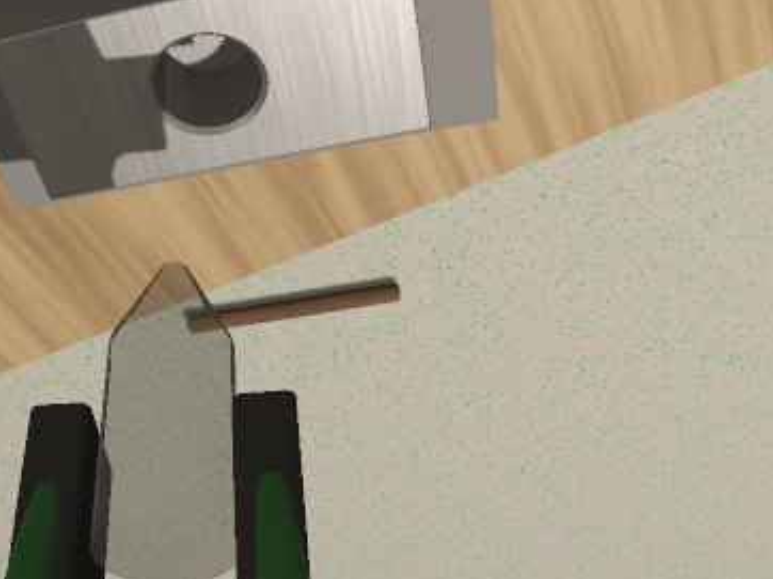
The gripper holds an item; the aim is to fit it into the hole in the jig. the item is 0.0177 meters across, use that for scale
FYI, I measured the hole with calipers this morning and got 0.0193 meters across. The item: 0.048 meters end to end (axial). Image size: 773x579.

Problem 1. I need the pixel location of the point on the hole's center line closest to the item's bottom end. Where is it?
(206, 219)
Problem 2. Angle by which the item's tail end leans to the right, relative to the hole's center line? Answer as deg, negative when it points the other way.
0
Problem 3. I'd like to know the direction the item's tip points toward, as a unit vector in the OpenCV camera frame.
[-0.02, -0.67, 0.74]
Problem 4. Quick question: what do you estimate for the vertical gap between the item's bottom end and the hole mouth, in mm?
36
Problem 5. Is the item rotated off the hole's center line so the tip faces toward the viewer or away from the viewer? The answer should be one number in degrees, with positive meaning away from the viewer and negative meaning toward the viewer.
0
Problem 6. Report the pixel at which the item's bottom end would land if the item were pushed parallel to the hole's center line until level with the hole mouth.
(180, 134)
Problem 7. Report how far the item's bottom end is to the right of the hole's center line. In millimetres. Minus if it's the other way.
-5
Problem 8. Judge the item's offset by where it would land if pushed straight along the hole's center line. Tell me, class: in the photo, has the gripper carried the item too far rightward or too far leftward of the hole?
It has carried it too far leftward.
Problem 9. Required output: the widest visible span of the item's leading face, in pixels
29
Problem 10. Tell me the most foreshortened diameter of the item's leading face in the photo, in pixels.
21
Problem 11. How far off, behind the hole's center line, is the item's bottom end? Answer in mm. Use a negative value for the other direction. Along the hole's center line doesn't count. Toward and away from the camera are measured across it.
+11
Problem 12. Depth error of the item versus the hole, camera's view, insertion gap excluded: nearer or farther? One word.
farther
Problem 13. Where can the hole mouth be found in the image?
(207, 85)
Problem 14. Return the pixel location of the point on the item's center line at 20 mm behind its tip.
(170, 373)
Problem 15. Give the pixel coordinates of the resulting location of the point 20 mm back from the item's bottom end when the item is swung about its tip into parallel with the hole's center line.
(170, 373)
